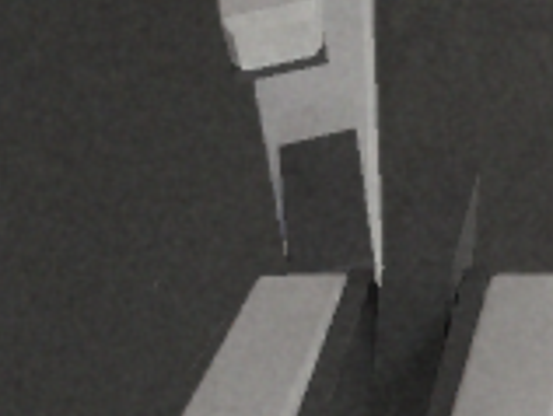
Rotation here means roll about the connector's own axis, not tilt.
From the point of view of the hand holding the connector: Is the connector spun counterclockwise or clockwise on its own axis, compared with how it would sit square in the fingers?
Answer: Clockwise

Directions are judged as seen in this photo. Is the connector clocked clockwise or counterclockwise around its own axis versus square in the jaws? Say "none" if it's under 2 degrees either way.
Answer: Clockwise

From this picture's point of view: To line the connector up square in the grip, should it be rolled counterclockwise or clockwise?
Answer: Counterclockwise

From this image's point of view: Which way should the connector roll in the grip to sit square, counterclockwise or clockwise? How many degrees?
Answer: Counterclockwise, 7 degrees
